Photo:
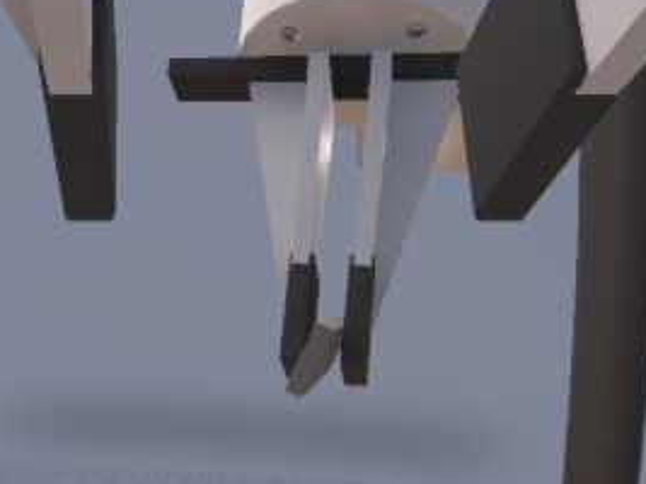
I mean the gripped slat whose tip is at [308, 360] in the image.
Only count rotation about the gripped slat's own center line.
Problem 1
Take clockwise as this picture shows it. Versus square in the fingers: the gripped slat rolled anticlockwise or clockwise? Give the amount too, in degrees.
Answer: 22° clockwise
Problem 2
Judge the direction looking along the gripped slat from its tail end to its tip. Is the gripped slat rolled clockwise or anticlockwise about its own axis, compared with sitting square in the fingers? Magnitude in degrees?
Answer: 22° anticlockwise
